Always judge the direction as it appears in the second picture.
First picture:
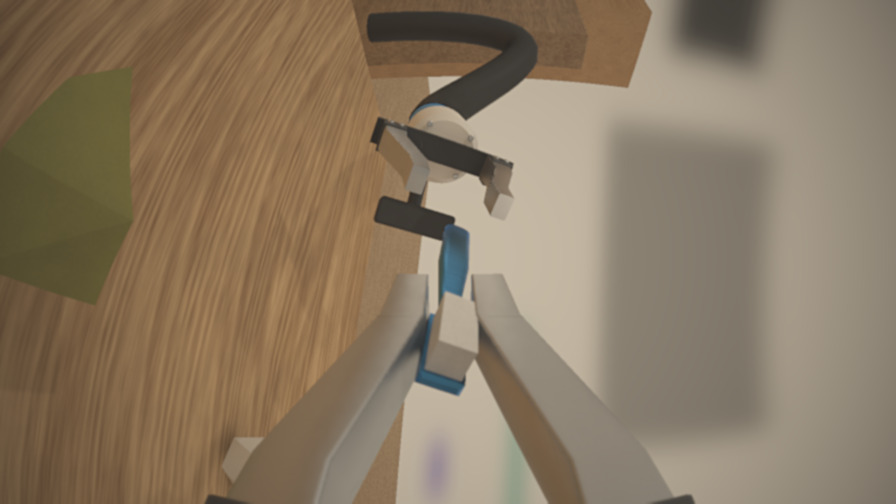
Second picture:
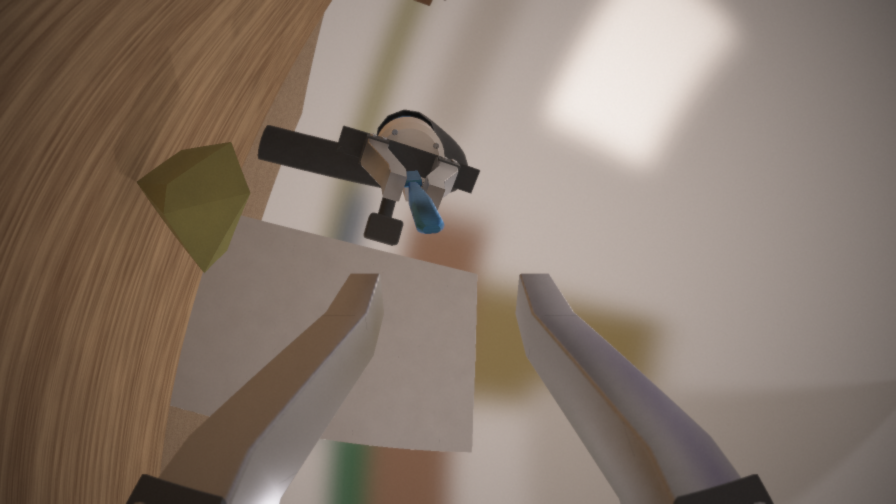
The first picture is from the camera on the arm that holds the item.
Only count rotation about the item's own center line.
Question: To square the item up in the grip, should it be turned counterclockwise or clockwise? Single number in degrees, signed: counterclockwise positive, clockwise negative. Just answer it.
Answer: -22

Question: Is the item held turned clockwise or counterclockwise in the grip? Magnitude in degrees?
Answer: 22 degrees counterclockwise
